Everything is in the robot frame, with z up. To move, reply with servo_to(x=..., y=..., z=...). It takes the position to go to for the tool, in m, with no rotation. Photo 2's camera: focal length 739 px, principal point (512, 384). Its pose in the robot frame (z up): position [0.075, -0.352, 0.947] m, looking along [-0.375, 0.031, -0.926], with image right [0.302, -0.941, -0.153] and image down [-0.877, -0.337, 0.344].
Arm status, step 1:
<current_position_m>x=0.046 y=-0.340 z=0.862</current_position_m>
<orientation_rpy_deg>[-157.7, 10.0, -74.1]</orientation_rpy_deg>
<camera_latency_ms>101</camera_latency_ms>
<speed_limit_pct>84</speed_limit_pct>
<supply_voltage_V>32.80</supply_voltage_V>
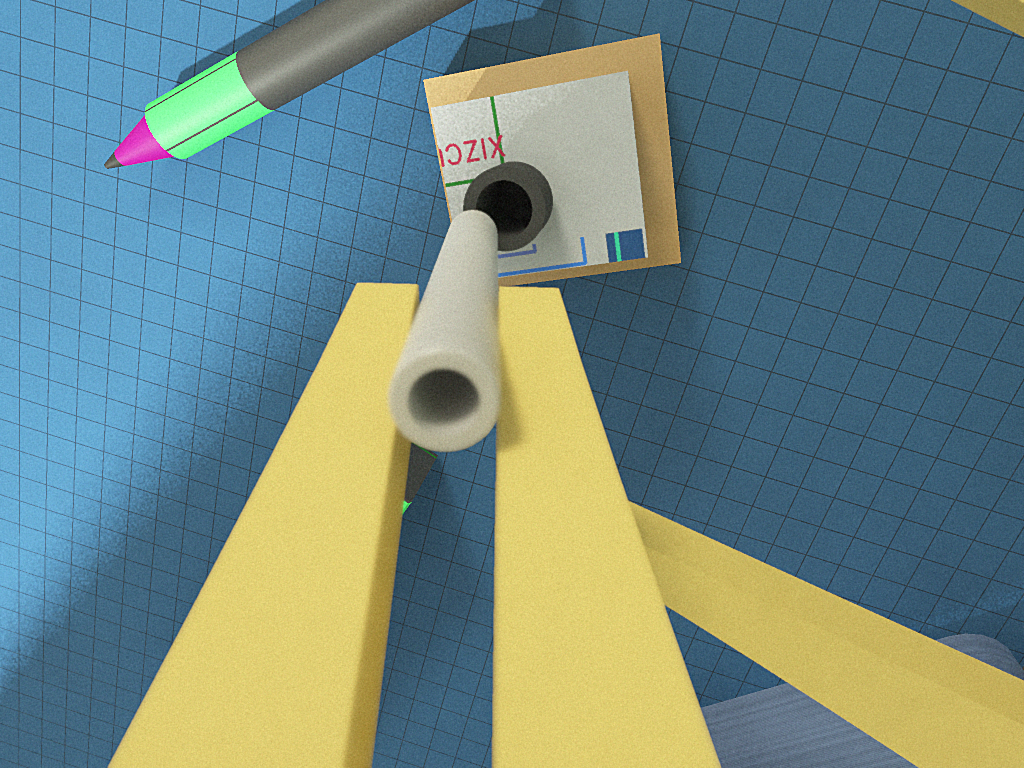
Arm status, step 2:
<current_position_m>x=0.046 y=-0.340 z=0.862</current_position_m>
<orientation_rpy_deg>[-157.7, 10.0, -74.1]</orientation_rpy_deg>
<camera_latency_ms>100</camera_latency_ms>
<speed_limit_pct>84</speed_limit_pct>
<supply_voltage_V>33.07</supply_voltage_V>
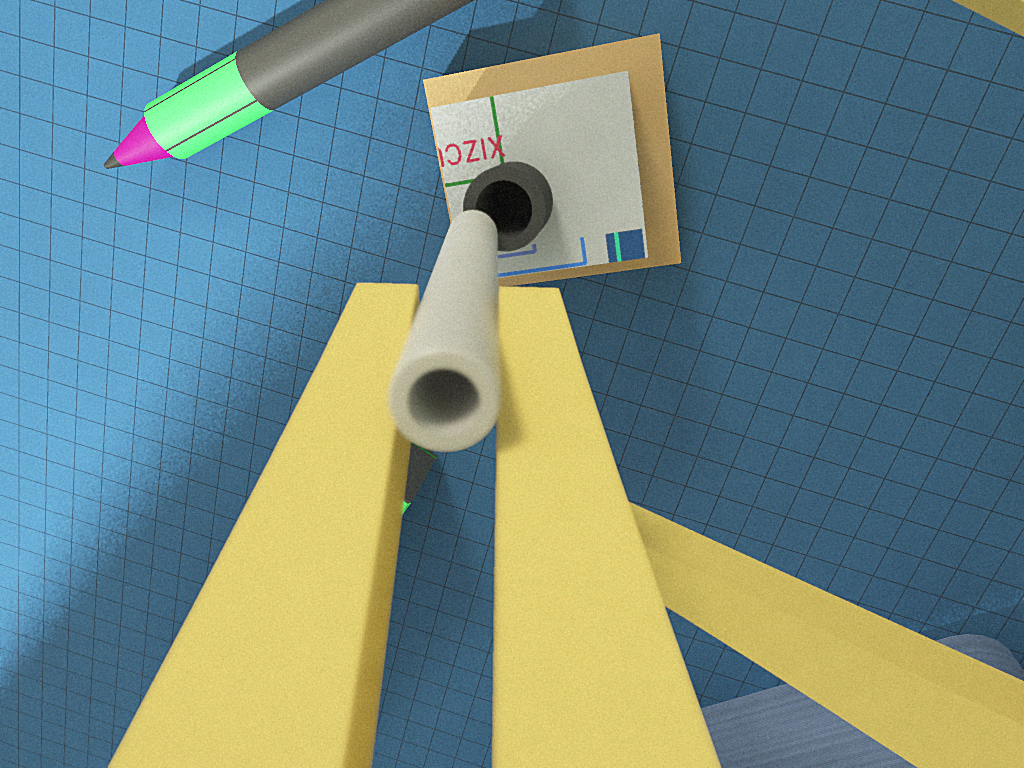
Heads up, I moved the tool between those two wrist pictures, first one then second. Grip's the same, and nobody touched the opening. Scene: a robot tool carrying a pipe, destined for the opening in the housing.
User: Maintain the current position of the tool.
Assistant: servo_to(x=0.046, y=-0.340, z=0.862)
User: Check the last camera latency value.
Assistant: 100 ms
